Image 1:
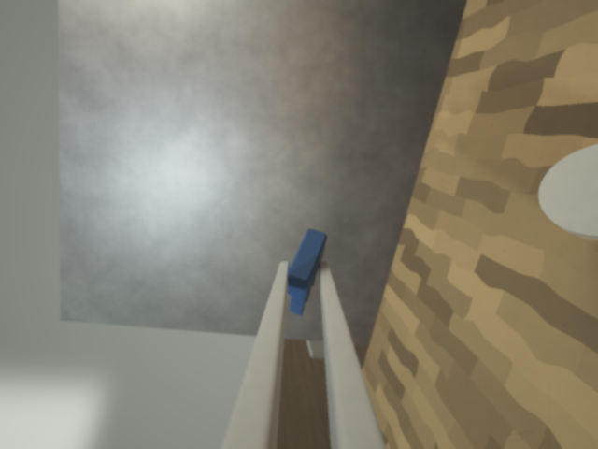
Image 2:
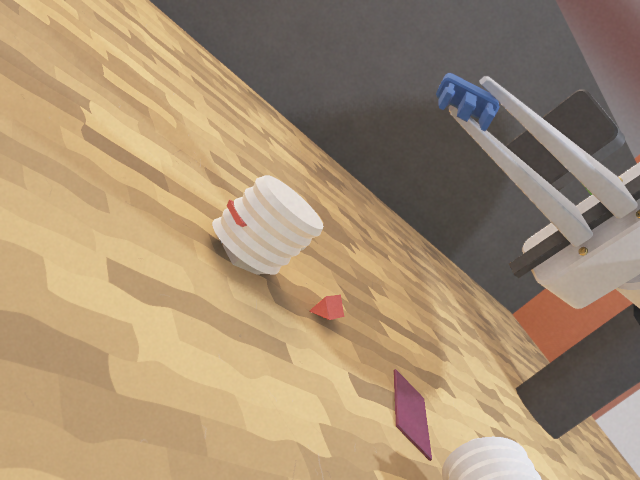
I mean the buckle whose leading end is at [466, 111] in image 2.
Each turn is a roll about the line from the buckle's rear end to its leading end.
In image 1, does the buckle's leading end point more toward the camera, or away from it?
Away
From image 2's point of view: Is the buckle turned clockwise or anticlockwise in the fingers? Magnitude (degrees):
20 deg anticlockwise
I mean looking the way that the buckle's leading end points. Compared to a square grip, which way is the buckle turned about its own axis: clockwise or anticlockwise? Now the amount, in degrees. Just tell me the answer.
20 deg clockwise
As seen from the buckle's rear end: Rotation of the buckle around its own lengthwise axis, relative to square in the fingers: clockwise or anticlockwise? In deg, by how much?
20 deg clockwise
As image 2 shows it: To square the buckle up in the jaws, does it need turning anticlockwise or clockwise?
Clockwise
